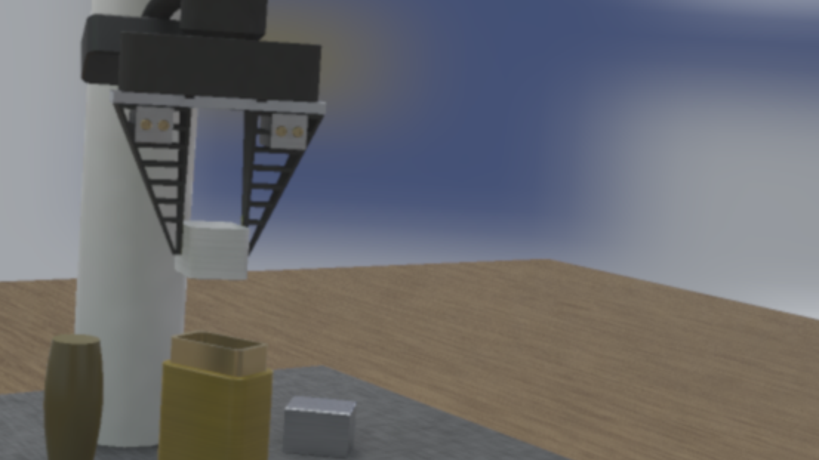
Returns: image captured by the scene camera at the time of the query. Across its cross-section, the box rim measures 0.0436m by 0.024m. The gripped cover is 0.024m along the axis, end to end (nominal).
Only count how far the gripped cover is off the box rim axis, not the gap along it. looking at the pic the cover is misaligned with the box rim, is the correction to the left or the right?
to the right

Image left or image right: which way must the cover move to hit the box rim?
Image right

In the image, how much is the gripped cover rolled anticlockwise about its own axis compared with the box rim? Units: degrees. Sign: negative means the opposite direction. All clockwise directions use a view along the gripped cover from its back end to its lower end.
-41

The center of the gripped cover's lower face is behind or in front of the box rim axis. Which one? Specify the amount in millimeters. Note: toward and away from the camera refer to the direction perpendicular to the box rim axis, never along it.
Hard to tell from this view: somewhere between 2 mm behind and 17 mm behind. A closer look or another angle would help.

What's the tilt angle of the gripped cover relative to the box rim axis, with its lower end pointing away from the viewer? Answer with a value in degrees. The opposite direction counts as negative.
-4

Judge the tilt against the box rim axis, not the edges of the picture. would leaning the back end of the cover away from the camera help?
no

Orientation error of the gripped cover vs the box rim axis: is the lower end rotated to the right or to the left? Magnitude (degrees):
0 degrees
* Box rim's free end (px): [219, 340]
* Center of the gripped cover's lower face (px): [209, 274]
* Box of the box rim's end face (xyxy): [168, 330, 270, 351]
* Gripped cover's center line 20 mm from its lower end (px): [211, 232]
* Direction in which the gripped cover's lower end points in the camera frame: [-0.05, 1.00, 0.05]
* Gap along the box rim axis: 31 mm
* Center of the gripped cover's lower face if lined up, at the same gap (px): [222, 276]
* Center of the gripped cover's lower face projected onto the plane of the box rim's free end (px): [206, 337]
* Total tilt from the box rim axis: 4 degrees
